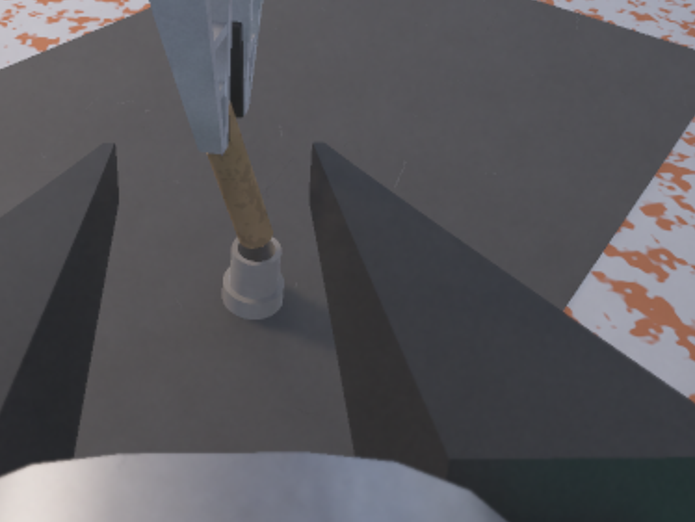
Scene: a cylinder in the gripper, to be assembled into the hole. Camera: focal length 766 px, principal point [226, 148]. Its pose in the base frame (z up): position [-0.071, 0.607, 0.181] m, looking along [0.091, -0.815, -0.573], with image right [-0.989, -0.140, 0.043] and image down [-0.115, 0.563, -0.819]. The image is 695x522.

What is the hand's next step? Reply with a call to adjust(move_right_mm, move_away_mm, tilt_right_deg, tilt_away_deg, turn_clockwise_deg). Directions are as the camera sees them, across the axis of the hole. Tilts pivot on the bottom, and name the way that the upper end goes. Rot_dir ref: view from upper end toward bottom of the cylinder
adjust(0.1, 0.9, 18, 4, 0)

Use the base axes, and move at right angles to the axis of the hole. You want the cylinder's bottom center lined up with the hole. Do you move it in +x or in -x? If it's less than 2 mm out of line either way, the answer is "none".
none

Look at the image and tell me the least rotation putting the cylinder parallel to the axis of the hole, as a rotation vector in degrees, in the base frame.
[5, -17, 0]

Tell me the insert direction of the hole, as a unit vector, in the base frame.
[0.00, 0.00, -1.00]

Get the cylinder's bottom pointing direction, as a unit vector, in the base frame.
[-0.30, -0.08, -0.95]

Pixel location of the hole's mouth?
[256, 248]

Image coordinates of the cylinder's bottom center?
[257, 239]

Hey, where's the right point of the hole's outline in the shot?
[275, 250]

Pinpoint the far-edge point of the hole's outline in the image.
[257, 235]

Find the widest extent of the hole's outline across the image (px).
38

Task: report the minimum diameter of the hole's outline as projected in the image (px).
26

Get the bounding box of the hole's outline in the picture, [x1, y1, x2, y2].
[237, 235, 275, 261]

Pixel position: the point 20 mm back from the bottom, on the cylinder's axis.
[239, 187]

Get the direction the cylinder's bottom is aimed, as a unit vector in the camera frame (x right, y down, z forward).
[0.27, 0.77, 0.58]

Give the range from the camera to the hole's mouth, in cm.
22.5 cm

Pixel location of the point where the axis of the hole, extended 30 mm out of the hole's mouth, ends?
[263, 165]

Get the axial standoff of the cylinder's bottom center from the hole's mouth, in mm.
4

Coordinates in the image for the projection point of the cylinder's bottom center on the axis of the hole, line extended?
[257, 237]

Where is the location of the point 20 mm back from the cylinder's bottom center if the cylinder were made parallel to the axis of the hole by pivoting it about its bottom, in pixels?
[261, 183]

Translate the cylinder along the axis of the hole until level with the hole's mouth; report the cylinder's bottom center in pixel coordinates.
[256, 250]

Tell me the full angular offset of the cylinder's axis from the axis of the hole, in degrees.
18
